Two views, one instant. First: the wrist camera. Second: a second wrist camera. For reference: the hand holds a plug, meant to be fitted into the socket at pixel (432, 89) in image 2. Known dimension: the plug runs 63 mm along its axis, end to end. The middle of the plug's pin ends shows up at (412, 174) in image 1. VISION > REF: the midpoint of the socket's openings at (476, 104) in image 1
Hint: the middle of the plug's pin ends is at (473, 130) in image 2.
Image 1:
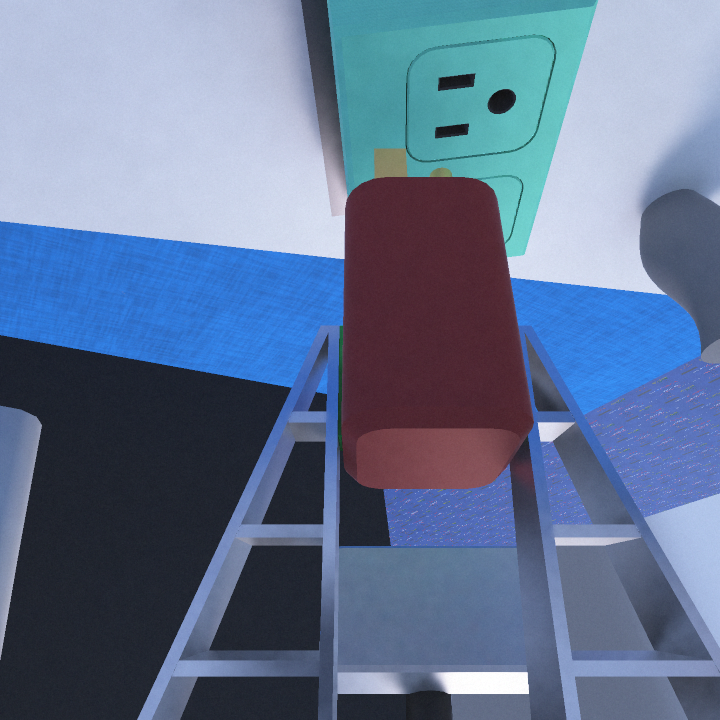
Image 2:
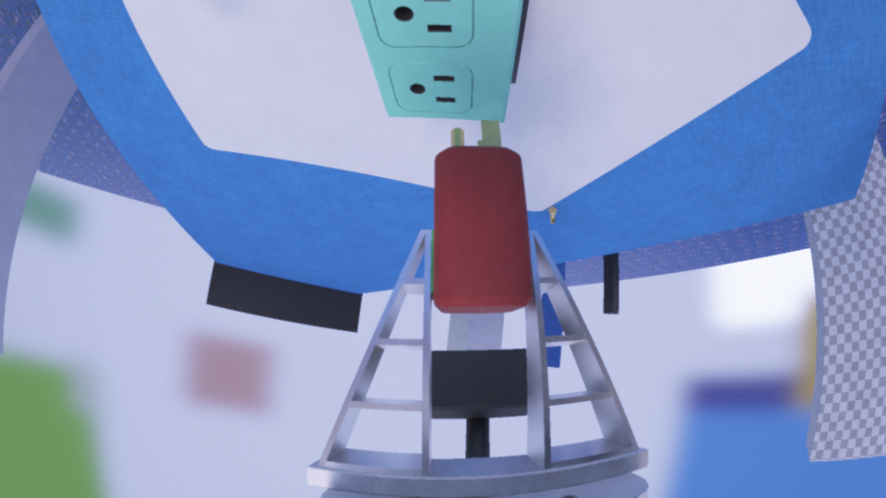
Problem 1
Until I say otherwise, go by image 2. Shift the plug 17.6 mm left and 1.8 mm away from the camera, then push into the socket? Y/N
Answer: No. Tilt the plug's rear end 6° left, pivoting on its leading end. Roll it 3° counterclockwise, as seen from its rear end. Then make that move, and guide it straight in.
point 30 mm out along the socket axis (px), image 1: (507, 199)
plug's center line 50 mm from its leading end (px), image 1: (426, 385)
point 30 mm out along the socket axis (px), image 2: (421, 149)
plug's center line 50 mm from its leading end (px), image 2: (479, 266)
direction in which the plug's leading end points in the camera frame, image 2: [0.00, -0.96, 0.26]
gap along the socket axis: 20.1 mm
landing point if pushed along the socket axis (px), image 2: (476, 91)
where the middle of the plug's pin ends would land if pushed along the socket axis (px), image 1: (399, 113)
